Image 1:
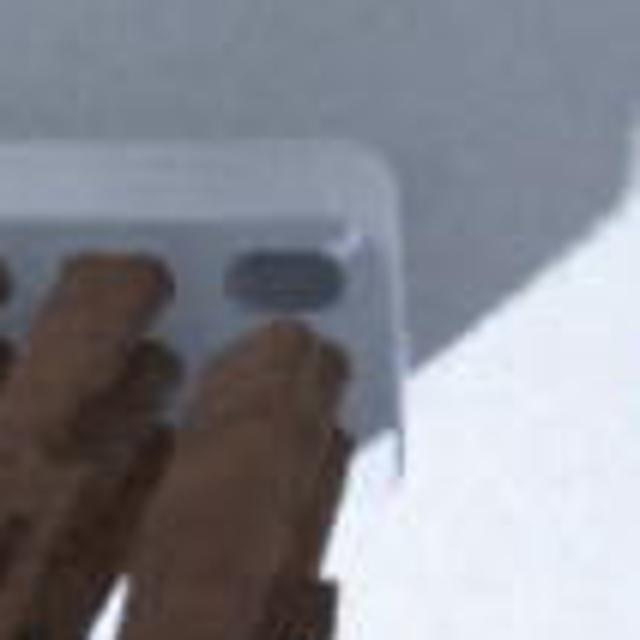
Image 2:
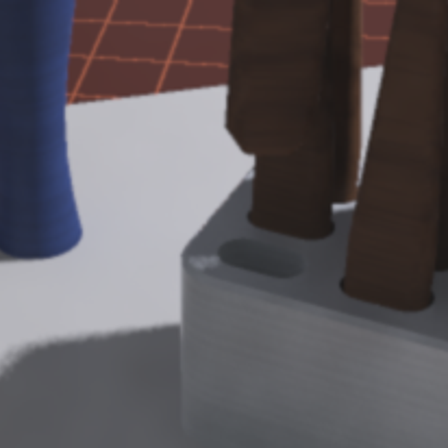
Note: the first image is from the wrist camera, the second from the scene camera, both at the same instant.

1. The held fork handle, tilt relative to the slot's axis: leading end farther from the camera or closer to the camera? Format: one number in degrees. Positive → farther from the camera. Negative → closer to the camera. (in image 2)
-3
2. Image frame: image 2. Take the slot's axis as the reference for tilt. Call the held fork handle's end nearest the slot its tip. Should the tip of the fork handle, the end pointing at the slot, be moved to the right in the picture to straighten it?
Yes
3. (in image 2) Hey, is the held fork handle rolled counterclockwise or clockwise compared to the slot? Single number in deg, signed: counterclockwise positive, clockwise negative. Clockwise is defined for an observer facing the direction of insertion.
+31
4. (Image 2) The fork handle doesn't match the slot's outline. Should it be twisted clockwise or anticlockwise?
clockwise
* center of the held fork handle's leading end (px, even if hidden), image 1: (266,344)
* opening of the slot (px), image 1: (283,282)
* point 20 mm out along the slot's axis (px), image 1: (267,342)
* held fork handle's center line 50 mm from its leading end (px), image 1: (189,607)
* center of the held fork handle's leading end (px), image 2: (267,149)
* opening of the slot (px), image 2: (262,258)
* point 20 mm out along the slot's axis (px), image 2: (267,151)
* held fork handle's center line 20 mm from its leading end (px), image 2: (279,25)
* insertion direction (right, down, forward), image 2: [0.04, 0.70, 0.71]
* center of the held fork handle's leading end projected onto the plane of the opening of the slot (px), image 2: (262,258)
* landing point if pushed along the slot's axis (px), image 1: (283,282)
